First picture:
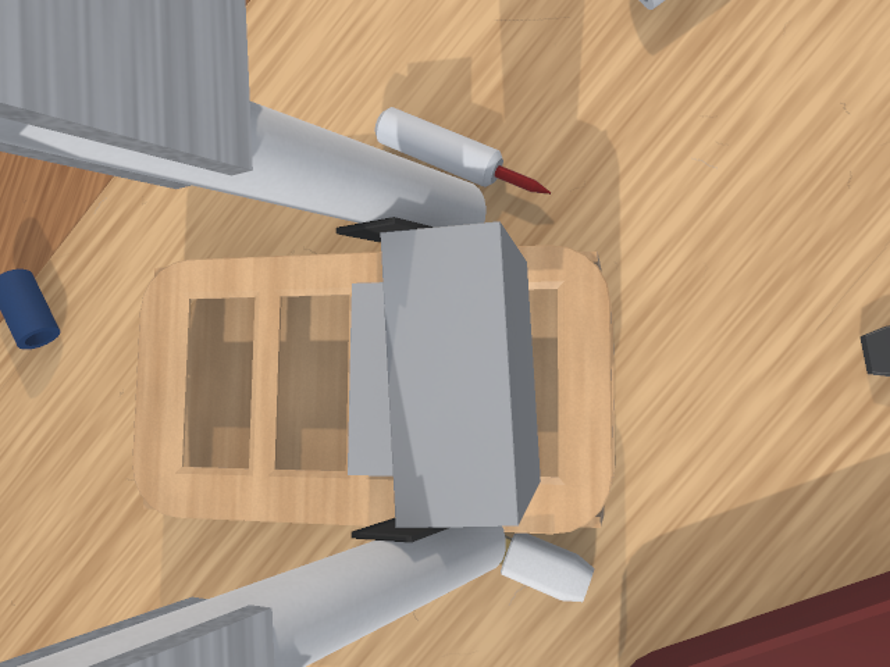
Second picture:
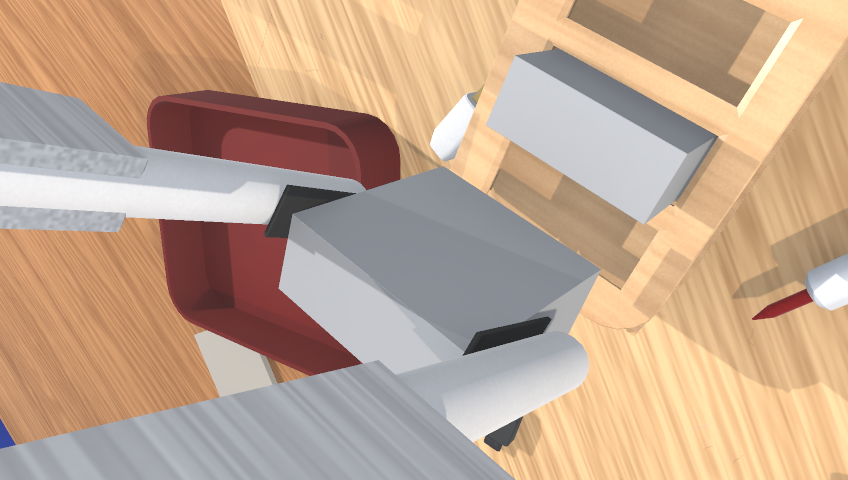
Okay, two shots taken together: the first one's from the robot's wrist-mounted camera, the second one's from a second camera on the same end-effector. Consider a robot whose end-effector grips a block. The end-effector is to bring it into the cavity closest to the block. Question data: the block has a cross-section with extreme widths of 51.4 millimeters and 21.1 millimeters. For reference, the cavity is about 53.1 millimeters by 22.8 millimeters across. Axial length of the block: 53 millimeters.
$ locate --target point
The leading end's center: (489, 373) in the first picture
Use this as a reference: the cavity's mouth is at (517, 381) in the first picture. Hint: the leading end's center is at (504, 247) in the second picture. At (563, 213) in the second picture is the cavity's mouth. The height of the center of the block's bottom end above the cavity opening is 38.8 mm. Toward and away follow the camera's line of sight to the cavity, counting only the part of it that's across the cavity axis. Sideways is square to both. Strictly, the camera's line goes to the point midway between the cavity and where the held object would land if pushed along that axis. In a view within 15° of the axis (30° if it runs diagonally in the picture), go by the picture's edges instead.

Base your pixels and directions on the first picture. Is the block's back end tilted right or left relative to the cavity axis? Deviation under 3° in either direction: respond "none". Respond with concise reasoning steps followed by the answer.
Leading end at (489, 373)
50 mm back along its center line: (450, 375)
If it were straight, that would be at (439, 357)
The difference has a component of 11.6 px right
At about 5.56 px/mm, that's 11.6 / 5.56 = 2.1 mm
Its back end leans asin(2.1 / 50) = 2° that way, so its leading end points left
=> none

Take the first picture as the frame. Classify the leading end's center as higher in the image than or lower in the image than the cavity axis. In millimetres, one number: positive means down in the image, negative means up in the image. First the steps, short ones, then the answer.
Leading end at (489, 373), cavity at (517, 381)
Gap along the axis ≈ 38.8 mm
Pushed straight in, it lands at (513, 380)
Its miss has a component of 1.1 px up in the image
Scale that way ≈ 3.52 px/mm
Offset = 1.1 / 3.52 = 0.3 mm
=> -0.3

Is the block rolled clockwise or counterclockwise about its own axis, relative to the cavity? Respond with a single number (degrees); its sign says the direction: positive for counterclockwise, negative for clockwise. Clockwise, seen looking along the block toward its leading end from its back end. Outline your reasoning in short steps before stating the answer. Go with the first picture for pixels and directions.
Across its leading end, its midline runs from (482, 265) to (495, 482)
Matched to the cavity, that would run from (488, 265) to (489, 482)
So it's rolled about 3° counterclockwise
=> +3

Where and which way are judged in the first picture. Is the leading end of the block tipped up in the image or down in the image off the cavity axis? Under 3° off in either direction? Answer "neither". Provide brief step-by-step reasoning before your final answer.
Leading end at (489, 373)
50 mm back along its center line: (450, 375)
If it were straight, that would be at (439, 357)
The difference has a component of 17.8 px down in the image
At about 5.7 px/mm, that's 17.8 / 5.7 = 3.1 mm
Its back end leans asin(3.1 / 50) = 4° that way, so its leading end points up in the image
=> up
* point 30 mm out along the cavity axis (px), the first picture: (500, 376)
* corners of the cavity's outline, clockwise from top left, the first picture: (478, 290), (557, 288), (558, 477), (477, 475)
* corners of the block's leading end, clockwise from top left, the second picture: (443, 165), (601, 269), (568, 333), (423, 228)
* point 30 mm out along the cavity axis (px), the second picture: (517, 240)
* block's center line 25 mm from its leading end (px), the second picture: (445, 276)
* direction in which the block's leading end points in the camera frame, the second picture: [0.64, -0.27, 0.72]
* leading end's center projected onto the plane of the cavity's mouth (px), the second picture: (566, 211)
